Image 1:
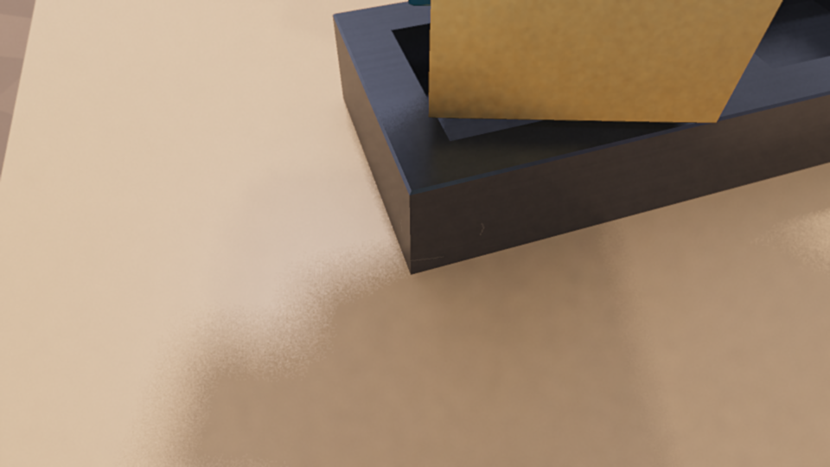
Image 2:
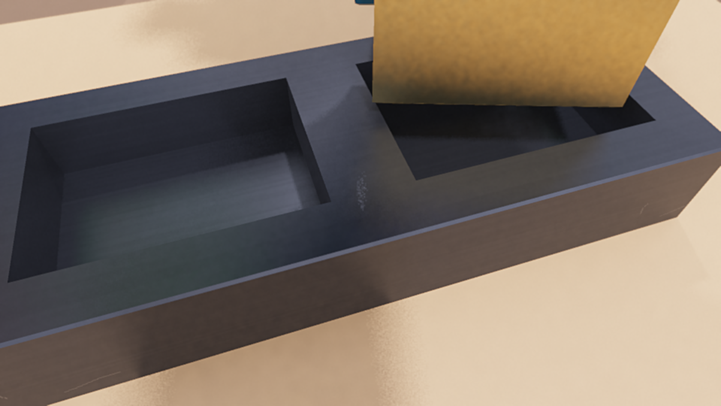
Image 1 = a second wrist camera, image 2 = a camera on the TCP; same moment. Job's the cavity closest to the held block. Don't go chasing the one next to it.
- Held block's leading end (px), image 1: [557, 65]
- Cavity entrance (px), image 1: [539, 55]
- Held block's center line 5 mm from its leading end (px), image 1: [565, 32]
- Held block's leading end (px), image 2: [484, 57]
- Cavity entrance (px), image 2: [496, 90]
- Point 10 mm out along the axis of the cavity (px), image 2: [512, 31]
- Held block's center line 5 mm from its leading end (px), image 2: [491, 28]
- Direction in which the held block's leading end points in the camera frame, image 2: [0.00, 0.62, 0.78]
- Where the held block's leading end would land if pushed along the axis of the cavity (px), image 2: [482, 68]
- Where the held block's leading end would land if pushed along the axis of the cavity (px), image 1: [554, 78]

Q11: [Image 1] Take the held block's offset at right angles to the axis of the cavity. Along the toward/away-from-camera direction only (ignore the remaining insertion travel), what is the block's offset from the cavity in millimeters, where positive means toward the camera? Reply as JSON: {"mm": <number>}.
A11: {"mm": 4.9}

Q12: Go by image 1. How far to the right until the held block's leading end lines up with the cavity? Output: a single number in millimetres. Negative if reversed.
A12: -2.8

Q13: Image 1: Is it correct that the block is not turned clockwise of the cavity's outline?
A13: No

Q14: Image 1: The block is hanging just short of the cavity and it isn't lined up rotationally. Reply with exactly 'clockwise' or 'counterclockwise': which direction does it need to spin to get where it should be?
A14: counterclockwise
